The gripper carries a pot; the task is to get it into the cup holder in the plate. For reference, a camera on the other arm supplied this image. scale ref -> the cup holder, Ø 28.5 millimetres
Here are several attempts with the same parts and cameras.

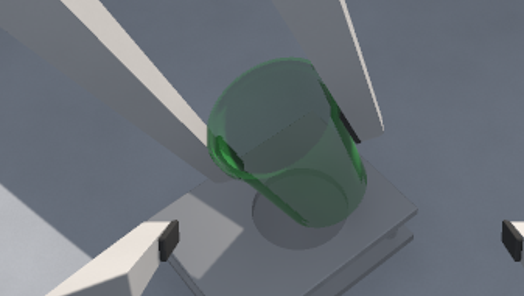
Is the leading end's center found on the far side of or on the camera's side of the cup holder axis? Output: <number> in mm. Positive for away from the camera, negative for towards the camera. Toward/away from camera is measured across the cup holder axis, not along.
3.5

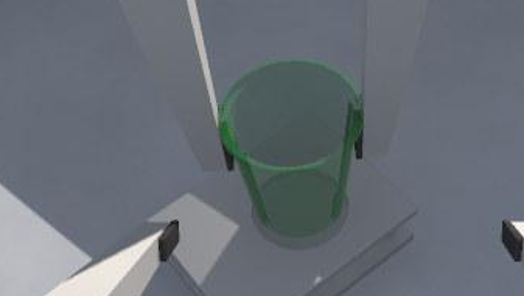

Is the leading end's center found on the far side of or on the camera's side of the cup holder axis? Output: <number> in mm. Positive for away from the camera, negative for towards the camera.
0.0

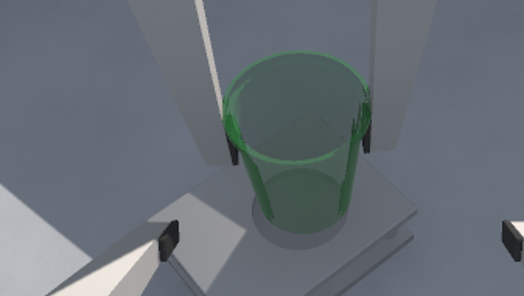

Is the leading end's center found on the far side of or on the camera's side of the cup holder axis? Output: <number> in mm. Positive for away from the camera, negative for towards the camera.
-1.4
